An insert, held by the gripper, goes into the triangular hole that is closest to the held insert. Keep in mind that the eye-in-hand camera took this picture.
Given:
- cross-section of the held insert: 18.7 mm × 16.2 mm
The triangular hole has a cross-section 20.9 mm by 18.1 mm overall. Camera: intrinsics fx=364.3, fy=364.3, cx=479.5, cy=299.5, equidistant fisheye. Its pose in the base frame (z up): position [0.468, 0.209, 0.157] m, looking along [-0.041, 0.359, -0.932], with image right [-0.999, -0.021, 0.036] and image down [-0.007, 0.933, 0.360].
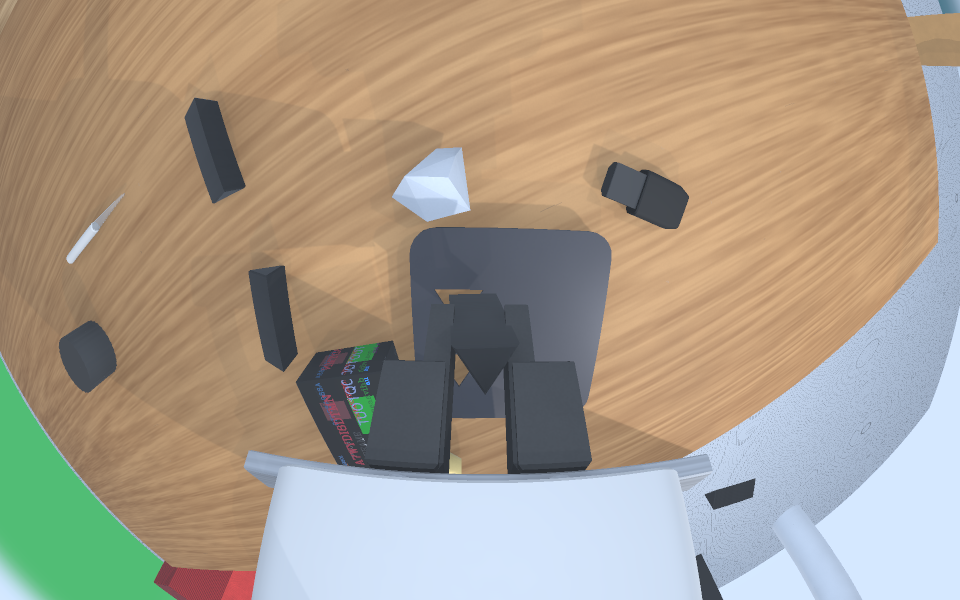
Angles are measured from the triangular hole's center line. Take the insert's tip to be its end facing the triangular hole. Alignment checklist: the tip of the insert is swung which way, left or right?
left
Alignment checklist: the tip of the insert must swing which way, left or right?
right
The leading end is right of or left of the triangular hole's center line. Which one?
right
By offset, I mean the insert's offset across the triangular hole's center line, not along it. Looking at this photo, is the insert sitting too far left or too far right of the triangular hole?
It's sitting too far right.
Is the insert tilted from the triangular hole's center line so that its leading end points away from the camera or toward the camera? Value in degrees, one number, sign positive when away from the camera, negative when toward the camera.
4
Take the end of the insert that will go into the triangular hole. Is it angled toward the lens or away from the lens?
Away from the lens
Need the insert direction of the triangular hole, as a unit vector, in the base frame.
[0.00, 0.00, -1.00]
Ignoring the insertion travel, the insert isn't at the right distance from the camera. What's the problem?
It's too close to the camera.
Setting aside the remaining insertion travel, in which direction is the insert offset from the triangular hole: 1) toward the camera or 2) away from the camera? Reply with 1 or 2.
1
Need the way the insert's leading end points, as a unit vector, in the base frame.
[0.06, 0.06, -1.00]
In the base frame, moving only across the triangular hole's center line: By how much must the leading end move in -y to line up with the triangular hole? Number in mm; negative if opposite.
-2
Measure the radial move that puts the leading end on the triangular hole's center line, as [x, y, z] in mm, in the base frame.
[5.7, 1.8, 0.0]
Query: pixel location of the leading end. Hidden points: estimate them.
(472, 306)
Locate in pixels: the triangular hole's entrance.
(458, 303)
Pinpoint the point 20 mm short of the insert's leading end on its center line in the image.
(476, 324)
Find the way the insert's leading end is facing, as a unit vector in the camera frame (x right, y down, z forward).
[-0.09, -0.30, 0.95]
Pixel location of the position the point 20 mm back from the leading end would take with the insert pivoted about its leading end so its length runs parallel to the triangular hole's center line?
(473, 327)
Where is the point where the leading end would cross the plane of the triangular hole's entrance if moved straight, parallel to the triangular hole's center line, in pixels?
(472, 299)
